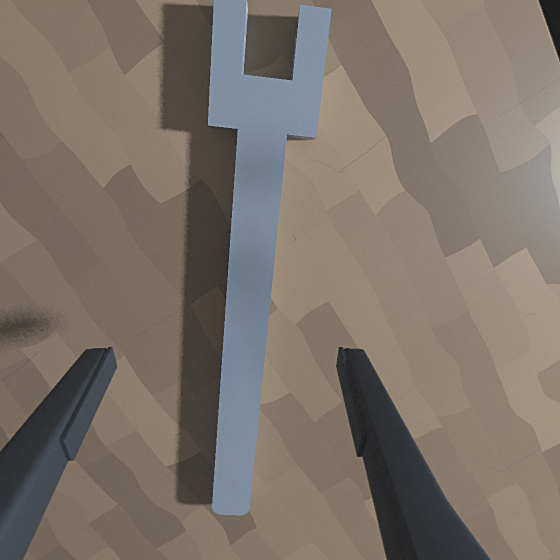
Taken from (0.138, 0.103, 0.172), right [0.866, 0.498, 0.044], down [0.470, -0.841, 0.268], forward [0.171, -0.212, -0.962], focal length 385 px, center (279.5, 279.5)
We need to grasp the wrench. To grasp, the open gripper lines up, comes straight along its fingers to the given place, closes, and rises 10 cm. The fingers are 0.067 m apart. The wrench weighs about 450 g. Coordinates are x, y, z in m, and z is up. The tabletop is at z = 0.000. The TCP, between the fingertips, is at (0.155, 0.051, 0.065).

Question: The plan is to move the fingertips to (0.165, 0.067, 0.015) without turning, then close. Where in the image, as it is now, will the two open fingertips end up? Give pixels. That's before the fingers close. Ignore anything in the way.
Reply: (197, 283) and (355, 284)

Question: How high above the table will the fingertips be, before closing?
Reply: 0.015 m

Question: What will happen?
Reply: The fingers miss it, and close on air.

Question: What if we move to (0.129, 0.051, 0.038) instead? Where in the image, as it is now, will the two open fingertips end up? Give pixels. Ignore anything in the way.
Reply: (75, 289) and (263, 290)

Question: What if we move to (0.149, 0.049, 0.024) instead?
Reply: (138, 307) and (304, 307)
